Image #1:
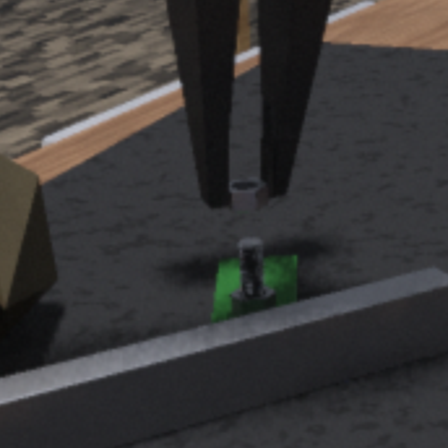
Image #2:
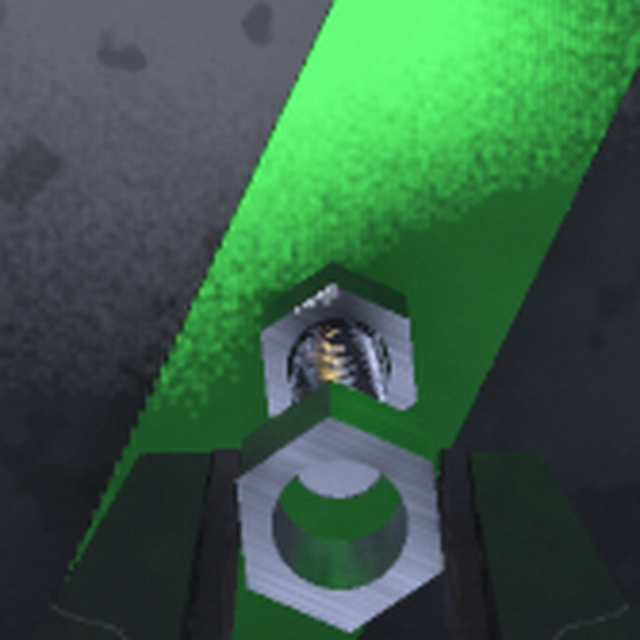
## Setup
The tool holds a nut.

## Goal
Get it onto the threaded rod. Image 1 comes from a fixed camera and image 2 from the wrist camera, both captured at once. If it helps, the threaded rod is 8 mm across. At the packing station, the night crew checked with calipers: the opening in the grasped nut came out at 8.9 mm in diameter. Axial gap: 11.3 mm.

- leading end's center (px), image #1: x=245, y=205
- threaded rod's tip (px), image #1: x=250, y=241
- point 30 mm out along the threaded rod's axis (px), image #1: x=246, y=152
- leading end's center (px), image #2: x=340, y=479
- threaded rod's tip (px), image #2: x=338, y=452
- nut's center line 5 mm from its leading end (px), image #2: x=340, y=512
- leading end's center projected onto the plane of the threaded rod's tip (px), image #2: x=340, y=414
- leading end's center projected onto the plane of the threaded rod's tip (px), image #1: x=247, y=238
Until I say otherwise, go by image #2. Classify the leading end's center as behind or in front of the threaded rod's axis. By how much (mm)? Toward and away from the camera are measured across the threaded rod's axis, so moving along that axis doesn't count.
in front, 3.0 mm
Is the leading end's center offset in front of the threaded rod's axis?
yes
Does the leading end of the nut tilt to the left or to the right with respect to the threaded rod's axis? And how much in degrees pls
0 degrees
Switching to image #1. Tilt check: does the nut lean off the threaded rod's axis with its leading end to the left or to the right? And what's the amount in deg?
0 degrees
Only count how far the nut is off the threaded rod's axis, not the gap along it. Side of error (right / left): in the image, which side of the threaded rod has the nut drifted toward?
Left
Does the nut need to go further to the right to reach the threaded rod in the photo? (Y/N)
Y
